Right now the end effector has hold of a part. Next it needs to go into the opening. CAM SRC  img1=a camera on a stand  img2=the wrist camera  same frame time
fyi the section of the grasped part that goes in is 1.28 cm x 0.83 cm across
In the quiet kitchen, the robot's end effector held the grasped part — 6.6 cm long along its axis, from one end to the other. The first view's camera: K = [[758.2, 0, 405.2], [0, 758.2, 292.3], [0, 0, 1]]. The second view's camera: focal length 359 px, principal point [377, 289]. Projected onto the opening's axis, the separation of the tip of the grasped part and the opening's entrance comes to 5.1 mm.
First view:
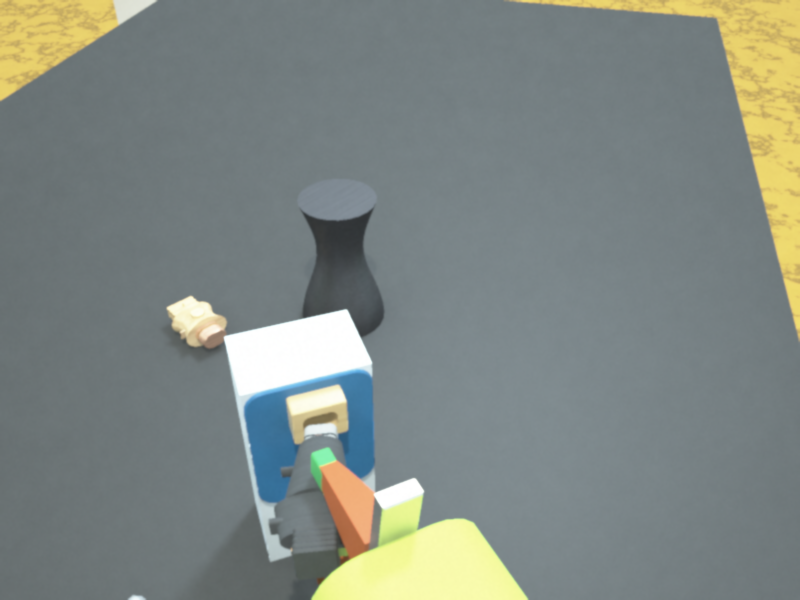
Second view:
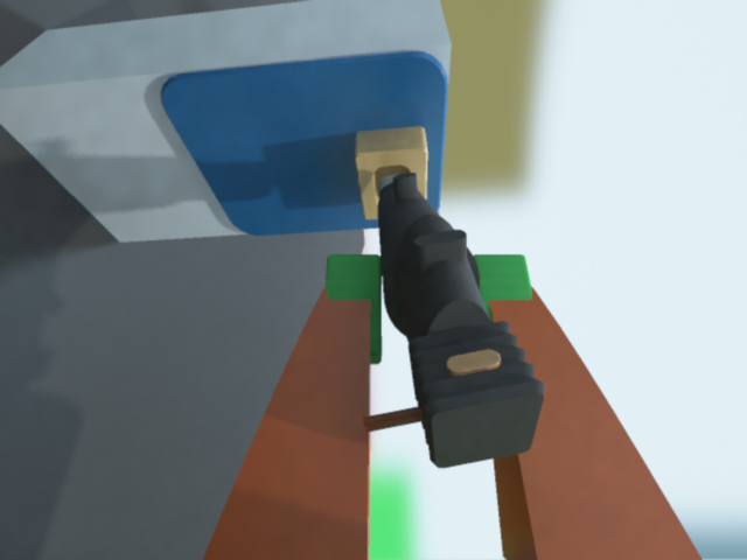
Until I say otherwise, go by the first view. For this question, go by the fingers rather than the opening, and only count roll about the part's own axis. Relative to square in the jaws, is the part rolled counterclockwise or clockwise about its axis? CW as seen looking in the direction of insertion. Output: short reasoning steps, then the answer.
Across its tip, its midline runs from [306, 433] to [336, 430]
Square in the fingers, that would run from [305, 431] to [336, 432]
So it's rolled about 9° counterclockwise
Final answer: Counterclockwise
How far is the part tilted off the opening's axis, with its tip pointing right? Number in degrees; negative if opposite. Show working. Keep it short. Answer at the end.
Tip at [321, 432]
50 mm back along its center line: [317, 527]
If it were straight, that would be at [357, 534]
The difference has a component of 35.3 px left
At about 2.92 px/mm, that's 35.3 / 2.92 = 12.1 mm
Its rear end leans asin(12.1 / 50) = 14° that way, so its tip points right
Final answer: 14
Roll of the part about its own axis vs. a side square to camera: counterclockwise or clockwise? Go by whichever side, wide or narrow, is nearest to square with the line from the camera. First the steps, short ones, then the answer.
Across its tip, its midline runs from [306, 433] to [336, 430]
Square to the camera, that would run from [305, 431] to [336, 432]
So it's rolled about 9° counterclockwise
Final answer: Counterclockwise
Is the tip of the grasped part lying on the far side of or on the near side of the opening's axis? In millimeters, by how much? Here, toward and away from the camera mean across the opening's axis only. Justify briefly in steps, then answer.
The first view: tip at [321, 432], opening at [320, 423]
The second view: tip at [395, 197], opening at [393, 188]
Let g be the gap along the axis, d the offset away from the first view's camera, and s the offset to the right in the first view
s ≈ -1.1 mm
In the first view it looks 3.3 mm out along the axis: 0.75 g + 0.66 d = 3.3
In the second view it looks 0.5 mm across the axis (right is positive): -0.98 d + 0.19 s = 0.5
Solving: g = 5.0 mm, d = -0.7 mm
Final answer: Near side, 0.7 mm
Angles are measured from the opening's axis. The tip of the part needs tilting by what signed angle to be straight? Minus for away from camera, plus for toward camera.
+11°
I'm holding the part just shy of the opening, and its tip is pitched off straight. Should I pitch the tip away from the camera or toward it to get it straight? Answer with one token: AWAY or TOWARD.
TOWARD
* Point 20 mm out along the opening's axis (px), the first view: [334, 460]
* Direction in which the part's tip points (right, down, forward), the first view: [-0.07, -0.50, 0.87]
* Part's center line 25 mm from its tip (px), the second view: [414, 249]
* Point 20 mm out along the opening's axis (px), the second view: [395, 243]
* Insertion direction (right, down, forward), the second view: [0.00, -0.82, 0.57]
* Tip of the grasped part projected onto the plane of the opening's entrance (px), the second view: [394, 184]
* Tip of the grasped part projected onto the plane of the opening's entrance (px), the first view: [317, 423]
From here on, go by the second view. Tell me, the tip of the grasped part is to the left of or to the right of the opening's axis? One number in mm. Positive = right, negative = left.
0.5
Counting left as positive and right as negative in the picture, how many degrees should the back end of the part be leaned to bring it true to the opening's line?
8°
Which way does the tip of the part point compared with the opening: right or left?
Left
